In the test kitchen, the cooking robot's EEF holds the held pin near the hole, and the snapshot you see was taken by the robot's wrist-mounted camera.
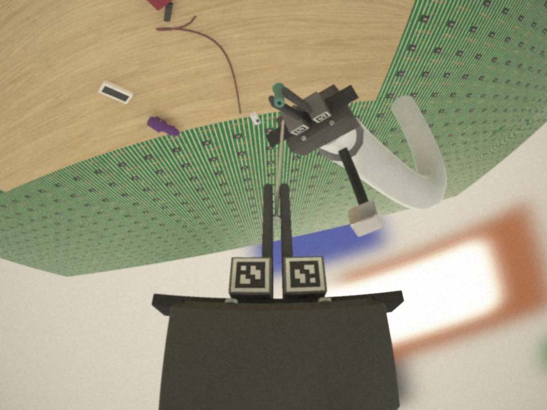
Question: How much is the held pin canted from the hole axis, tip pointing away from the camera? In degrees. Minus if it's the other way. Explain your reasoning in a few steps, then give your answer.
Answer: If it were straight, the held pin would be seen about 31° from end-on
It's seen about 43° from end-on
Its back end leans 43 - 31 = 12° further from the camera, so its tip points nearer to the camera
Final answer: -12

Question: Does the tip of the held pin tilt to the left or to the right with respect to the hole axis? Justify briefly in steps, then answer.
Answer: Tip at [283, 119]
50 mm back along its center line: [279, 178]
If it were straight, that would be at [286, 166]
The difference has a component of 7.8 px to the left
At about 1.77 px/mm, that's 7.8 / 1.77 = 4.4 mm
Its back end leans asin(4.4 / 50) = 5° that way, so its tip points to the right
Final answer: Right

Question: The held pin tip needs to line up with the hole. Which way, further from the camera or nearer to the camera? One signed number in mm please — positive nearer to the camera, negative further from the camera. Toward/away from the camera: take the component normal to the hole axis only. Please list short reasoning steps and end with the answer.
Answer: Tip at [283, 119], hole at [279, 103]
Gap along the axis ≈ 24.9 mm
Pushed straight in, it lands at [282, 103]
Its miss has a component of 0.4 px further from the camera
Scale that way ≈ 1.13 px/mm
Offset = 0.4 / 1.13 = 0.4 mm
Final answer: 0.4
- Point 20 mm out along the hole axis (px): [280, 115]
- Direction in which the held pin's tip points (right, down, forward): [0.07, -0.88, 0.48]
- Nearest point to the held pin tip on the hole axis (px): [280, 119]
